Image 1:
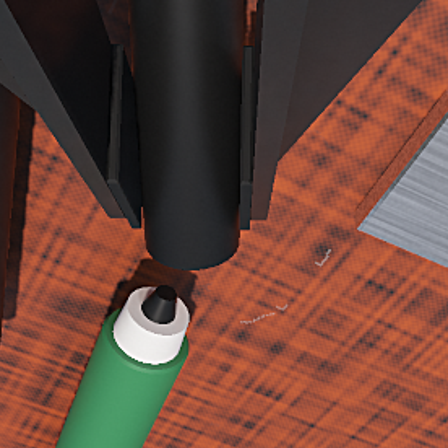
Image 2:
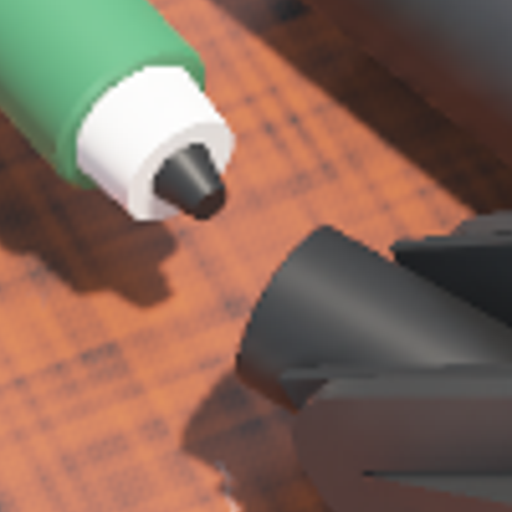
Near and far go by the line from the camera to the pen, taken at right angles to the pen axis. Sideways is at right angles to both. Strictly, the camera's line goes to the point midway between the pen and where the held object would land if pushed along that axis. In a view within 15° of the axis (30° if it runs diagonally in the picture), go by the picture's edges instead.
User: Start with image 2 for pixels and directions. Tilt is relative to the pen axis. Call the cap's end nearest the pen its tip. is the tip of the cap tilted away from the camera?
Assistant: no
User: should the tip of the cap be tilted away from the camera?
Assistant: yes
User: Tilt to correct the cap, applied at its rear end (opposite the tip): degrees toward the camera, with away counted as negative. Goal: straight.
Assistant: 12°
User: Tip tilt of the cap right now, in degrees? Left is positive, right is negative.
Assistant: +17°
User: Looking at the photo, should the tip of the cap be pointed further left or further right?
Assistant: It should be pointed further right.
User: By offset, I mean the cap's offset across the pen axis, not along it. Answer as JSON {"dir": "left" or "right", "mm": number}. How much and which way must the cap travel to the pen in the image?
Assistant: {"dir": "right", "mm": 1.2}
